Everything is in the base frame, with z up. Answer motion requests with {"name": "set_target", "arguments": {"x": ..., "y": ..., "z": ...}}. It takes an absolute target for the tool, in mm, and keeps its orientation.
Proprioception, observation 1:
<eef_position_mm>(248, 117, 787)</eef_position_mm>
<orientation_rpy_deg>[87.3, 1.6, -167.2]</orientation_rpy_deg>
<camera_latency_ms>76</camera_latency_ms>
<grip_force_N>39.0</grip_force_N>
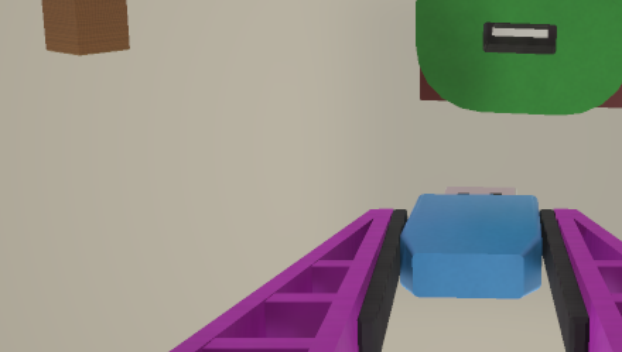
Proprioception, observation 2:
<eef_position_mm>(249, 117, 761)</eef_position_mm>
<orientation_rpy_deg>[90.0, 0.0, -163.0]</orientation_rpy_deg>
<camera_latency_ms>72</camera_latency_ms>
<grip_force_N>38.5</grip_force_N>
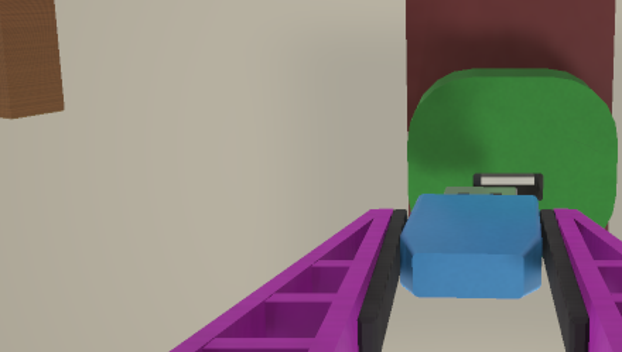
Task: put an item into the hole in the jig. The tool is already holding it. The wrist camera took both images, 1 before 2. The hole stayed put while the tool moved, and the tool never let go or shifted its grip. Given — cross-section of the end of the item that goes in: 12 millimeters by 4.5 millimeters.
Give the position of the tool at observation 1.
(248, 117, 787)
